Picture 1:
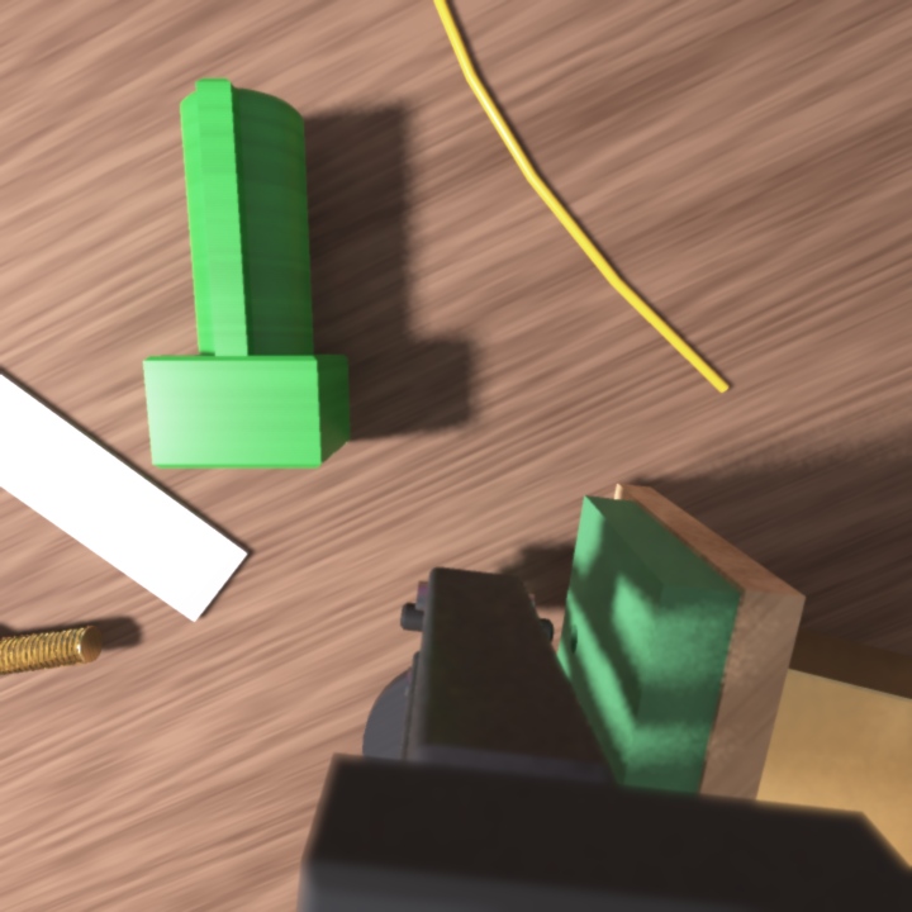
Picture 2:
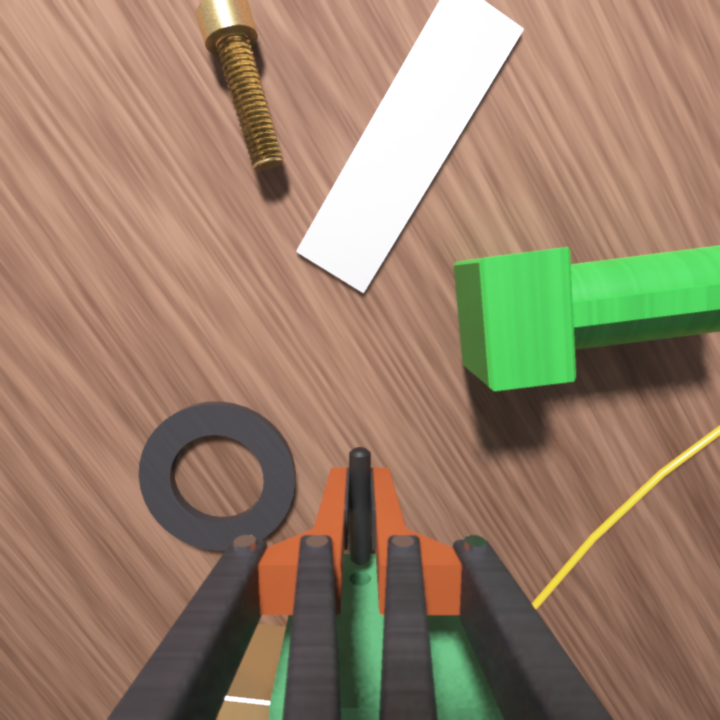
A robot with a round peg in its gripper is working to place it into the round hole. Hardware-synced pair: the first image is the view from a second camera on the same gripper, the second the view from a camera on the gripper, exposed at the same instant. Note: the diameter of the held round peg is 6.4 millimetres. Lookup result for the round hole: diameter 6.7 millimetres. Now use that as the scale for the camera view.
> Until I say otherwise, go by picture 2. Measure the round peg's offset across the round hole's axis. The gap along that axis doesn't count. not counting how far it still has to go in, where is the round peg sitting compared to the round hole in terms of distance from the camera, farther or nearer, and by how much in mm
farther, 1.6 mm
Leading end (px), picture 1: x=551, y=633
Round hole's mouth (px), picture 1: x=574, y=638
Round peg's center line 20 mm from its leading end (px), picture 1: x=468, y=623
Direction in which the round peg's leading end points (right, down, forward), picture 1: [0.99, 0.12, 0.02]
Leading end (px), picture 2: x=359, y=560
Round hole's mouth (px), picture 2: x=360, y=578
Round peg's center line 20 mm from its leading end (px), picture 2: x=359, y=500
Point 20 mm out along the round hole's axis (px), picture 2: x=360, y=518
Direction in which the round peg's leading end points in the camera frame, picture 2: [0.00, 0.98, 0.18]
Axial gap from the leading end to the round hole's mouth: 5.0 mm
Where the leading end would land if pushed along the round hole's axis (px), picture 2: x=360, y=575
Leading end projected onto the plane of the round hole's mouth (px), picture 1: x=572, y=635
